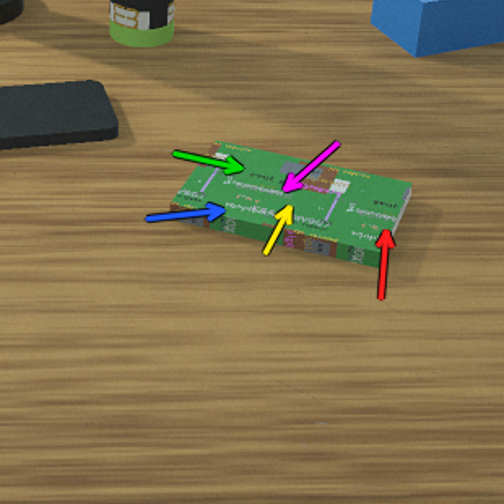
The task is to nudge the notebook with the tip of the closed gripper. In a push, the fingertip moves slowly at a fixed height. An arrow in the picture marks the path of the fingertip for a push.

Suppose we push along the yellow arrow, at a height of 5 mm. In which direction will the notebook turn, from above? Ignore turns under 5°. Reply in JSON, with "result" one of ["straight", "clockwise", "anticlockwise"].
{"result": "straight"}

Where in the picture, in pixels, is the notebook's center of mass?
[292, 200]

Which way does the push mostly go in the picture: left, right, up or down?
up

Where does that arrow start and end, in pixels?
From [265, 252] to [289, 208]
